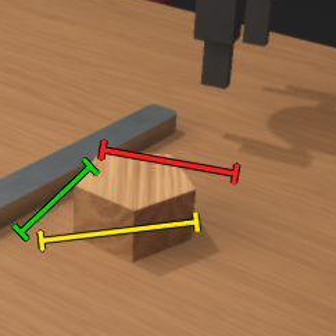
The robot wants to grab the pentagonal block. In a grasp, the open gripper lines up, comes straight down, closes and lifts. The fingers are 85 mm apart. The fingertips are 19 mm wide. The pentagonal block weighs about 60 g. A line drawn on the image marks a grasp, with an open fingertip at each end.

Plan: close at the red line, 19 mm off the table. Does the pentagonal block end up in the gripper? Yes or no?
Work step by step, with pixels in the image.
Open fingertips: [102, 149] and [235, 173]
Way in: clear.
Between the pads: nothing. They close 7 mm to the side of it.
Answer: No
